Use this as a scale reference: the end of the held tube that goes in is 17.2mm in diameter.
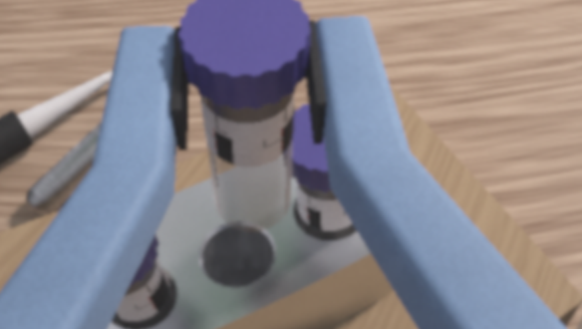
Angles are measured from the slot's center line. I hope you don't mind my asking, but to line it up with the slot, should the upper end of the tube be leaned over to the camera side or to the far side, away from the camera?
Far side

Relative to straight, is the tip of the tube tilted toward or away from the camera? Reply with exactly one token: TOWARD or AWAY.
AWAY

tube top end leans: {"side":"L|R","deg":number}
{"side":"R","deg":4.2}

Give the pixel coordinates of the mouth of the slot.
(237, 253)

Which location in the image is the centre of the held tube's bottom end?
(252, 200)

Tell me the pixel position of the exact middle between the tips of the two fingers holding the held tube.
(245, 44)

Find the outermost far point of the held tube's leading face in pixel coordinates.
(245, 173)

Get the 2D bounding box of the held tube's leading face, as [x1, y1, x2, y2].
[218, 172, 286, 230]

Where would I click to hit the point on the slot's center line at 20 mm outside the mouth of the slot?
(226, 213)

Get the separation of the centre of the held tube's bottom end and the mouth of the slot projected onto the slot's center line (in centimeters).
2.46 cm

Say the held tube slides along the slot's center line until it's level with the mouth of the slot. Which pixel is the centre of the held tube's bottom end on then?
(263, 251)
